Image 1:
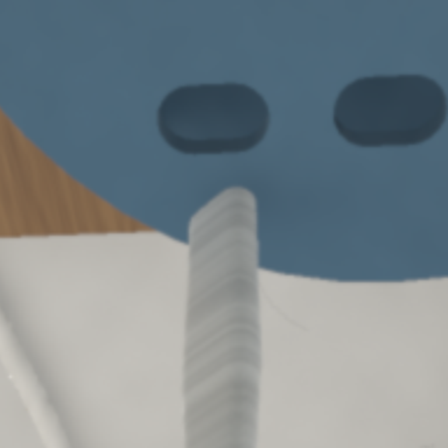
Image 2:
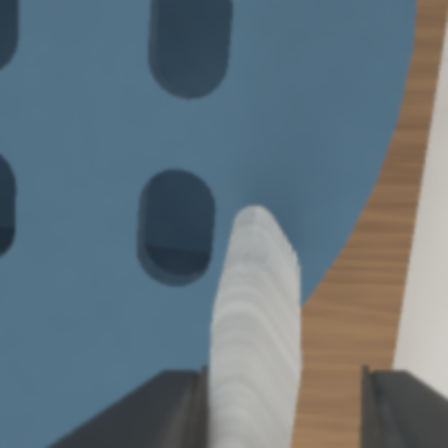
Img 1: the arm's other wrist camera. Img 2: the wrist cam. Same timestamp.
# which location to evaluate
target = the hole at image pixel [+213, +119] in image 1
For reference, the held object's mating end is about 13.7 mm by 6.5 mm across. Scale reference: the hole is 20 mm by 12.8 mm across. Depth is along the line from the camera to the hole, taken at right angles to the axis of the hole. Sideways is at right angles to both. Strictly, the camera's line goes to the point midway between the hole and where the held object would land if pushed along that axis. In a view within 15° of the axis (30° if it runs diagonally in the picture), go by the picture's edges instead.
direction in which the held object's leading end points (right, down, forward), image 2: [0.00, -0.34, 0.94]
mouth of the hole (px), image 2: (175, 229)
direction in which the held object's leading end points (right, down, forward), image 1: [0.00, -0.64, 0.76]
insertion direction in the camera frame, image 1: [0.02, -0.60, 0.80]
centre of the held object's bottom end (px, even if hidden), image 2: (266, 239)
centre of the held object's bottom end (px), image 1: (222, 204)
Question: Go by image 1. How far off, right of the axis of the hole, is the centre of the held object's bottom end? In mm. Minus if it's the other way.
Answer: 2.7
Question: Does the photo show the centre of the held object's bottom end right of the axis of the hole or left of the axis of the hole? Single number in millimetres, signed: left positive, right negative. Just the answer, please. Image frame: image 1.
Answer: -2.7
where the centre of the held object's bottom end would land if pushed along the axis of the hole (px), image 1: (222, 199)
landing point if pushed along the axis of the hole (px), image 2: (268, 236)
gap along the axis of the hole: 2.3 mm
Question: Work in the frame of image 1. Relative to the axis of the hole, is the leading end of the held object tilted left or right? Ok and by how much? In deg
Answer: 1° left
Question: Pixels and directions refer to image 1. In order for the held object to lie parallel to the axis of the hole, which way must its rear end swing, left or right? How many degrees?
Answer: 1° left
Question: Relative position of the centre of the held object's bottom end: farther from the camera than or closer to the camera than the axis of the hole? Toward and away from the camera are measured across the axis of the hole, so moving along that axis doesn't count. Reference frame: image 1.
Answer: farther
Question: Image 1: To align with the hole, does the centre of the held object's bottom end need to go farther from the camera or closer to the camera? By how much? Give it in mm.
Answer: 15.2 mm closer
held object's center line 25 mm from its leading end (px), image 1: (221, 279)
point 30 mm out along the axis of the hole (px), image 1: (207, 192)
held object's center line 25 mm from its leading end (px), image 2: (263, 281)
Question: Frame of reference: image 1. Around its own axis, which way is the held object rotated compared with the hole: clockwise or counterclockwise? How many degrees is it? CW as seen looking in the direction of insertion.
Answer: 37° counterclockwise
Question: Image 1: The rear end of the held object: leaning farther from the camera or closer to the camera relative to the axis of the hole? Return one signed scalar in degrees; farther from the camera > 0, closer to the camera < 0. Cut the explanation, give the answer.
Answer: 3
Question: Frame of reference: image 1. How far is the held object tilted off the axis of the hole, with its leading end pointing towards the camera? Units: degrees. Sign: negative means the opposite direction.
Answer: 3
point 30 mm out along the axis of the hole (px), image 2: (139, 280)
